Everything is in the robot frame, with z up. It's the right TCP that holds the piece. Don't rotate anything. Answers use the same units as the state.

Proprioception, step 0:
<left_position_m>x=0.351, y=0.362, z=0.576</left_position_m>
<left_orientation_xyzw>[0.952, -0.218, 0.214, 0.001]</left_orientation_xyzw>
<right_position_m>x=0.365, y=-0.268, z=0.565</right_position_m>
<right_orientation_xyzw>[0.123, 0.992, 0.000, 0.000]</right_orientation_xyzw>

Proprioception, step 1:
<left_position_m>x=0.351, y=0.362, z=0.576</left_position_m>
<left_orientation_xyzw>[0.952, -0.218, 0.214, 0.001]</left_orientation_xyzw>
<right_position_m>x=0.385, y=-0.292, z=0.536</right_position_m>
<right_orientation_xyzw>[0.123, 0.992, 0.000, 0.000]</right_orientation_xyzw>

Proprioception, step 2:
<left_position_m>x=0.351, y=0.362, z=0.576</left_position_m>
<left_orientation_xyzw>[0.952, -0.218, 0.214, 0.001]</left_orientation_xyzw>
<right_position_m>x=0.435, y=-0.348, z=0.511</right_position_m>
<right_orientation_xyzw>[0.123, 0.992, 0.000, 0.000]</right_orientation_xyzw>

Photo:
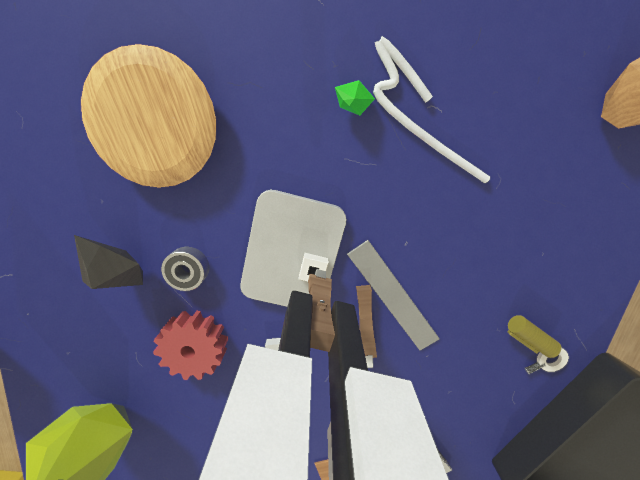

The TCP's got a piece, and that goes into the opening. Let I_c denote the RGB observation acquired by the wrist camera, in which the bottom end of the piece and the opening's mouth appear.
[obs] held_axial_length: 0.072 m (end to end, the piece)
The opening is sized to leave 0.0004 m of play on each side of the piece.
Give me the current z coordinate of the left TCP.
0.576 m
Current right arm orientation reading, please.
[0.123, 0.992, 0.000, 0.000]
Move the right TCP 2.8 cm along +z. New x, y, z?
x=0.435, y=-0.348, z=0.539
